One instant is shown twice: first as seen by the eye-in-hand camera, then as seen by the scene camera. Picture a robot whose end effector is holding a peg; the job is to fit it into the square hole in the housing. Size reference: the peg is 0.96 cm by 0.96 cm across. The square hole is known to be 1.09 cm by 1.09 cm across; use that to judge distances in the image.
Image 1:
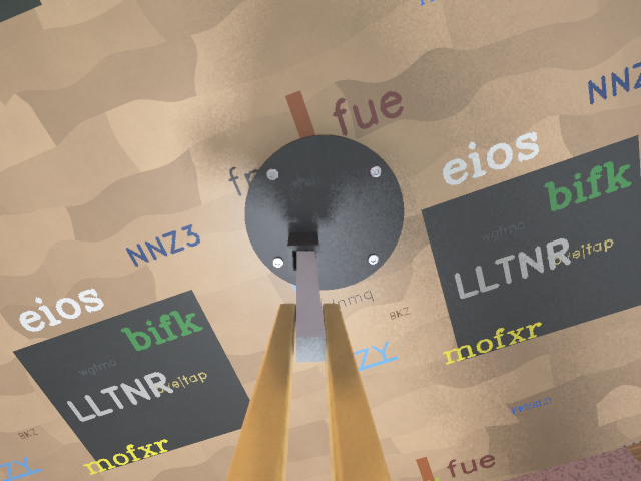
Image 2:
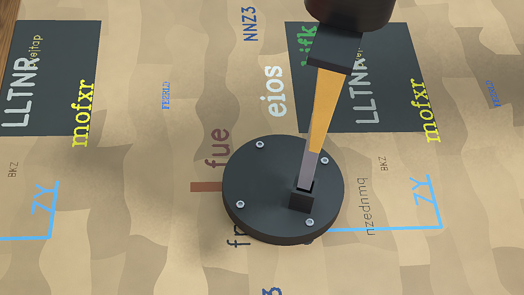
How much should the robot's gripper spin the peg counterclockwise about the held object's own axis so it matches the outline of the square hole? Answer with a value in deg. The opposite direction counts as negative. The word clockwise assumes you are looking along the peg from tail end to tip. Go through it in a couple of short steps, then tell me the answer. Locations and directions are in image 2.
Across its tip, its midline runs from (298, 181) to (311, 185)
Matched to the square hole, that would run from (298, 182) to (311, 185)
So it's rolled about 2° clockwise
Answer: 2
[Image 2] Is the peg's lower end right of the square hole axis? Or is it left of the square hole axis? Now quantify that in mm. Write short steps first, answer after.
Tip at (304, 183), square hole at (305, 185)
Gap along the axis ≈ 0.3 mm
Pushed straight in, it lands at (304, 183)
Its miss has a component of 0.8 px left
Scale that way ≈ 1.38 px/mm
Offset = 0.8 / 1.38 = 0.6 mm
Answer: Left, 0.6 mm
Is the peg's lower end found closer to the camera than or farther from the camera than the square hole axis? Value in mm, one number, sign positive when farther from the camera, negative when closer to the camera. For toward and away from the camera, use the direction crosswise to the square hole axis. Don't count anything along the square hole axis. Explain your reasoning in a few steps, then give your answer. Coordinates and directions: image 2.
Image 2: tip at (304, 183), square hole at (305, 185)
Image 1: tip at (305, 259), square hole at (303, 260)
Let g be the gap along the axis, d the offset away from image 2's camera, and s the offset to the right in image 2
s ≈ -0.6 mm
In image 2 it looks 1.1 mm out along the axis: 0.56 g + 0.83 d = 1.1
In image 1 it looks 1.1 mm across the axis (right is positive): 1.0 d + 0.07 s = 1.1
Solving: g = 0.3 mm, d = 1.1 mm
Answer: 1.1
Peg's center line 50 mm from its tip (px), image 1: (308, 304)
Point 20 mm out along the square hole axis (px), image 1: (303, 275)
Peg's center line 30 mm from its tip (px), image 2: (310, 158)
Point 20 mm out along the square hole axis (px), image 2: (308, 169)
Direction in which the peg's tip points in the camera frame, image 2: [-0.07, 0.61, 0.79]
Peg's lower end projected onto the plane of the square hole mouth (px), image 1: (305, 258)
